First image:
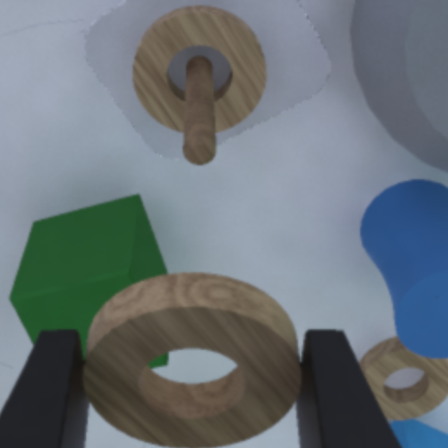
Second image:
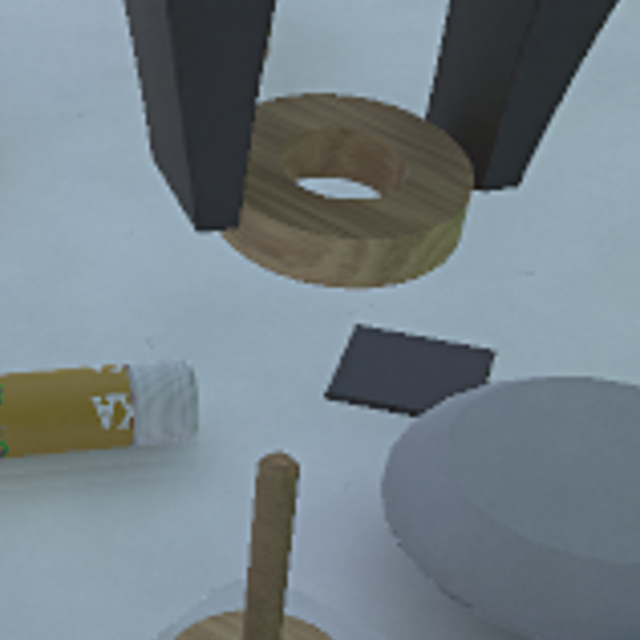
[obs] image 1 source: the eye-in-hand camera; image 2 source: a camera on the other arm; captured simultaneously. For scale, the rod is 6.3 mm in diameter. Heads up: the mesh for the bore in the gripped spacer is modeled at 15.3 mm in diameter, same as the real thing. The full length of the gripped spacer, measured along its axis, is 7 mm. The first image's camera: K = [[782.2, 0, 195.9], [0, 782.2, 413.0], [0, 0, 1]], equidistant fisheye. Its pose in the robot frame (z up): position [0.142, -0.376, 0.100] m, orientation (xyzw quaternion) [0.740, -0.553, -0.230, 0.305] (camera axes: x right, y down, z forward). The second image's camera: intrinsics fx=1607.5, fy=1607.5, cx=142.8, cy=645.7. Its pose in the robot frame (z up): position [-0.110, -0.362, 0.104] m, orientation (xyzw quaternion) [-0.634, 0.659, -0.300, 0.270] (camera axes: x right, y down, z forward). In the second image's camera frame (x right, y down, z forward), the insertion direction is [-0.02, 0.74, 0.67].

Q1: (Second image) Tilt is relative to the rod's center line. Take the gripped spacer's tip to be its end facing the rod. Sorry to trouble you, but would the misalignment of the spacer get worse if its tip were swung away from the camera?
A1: Yes
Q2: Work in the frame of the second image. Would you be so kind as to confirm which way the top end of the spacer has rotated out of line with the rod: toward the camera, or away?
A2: Toward
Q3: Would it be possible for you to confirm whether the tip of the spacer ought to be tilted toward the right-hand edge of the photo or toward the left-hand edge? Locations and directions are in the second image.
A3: It ought to be tilted toward the right-hand edge.
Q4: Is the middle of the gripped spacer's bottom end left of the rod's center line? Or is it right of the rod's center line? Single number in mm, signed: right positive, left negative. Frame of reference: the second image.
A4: +3.8
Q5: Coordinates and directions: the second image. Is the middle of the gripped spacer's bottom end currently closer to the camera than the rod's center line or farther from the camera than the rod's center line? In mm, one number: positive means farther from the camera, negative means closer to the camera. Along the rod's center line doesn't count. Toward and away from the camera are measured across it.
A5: -9.9
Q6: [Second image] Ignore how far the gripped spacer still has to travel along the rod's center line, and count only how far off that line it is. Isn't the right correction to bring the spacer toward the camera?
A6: No
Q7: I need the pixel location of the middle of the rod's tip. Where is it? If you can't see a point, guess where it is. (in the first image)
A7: (199, 153)
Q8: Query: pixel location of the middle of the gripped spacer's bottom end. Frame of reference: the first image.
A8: (192, 349)
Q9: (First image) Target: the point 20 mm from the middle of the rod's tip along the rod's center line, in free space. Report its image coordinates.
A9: (199, 205)
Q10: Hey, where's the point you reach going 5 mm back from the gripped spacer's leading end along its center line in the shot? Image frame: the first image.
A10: (192, 375)
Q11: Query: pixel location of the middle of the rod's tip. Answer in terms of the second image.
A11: (279, 459)
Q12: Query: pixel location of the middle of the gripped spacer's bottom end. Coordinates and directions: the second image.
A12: (334, 212)
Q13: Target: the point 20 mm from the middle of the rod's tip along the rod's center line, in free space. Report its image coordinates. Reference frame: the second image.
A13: (291, 340)
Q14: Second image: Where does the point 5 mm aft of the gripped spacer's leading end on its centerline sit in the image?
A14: (340, 177)
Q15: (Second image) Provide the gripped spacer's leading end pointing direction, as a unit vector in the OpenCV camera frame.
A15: [-0.07, 0.66, 0.75]
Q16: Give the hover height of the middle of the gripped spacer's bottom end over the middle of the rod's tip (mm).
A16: 44.4 mm
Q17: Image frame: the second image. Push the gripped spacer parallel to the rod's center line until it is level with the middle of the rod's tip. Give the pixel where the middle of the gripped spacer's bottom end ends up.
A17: (301, 502)
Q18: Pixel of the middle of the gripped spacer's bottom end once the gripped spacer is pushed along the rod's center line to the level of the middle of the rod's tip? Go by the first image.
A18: (193, 202)
